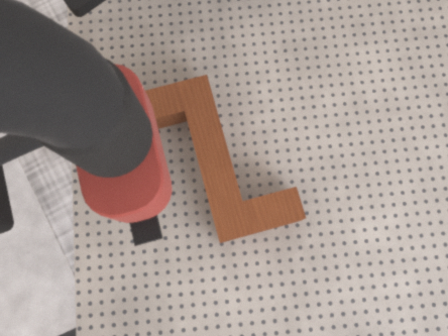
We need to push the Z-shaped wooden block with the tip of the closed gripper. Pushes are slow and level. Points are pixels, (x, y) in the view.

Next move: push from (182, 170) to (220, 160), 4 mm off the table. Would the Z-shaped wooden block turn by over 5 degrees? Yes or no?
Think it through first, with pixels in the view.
In the view, it goes mostly right.
The center of mass is at (213, 158).
The push's line passes through the center of mass.
Pushing right, through the center of mass, slides it with almost no turn.
Answer: No
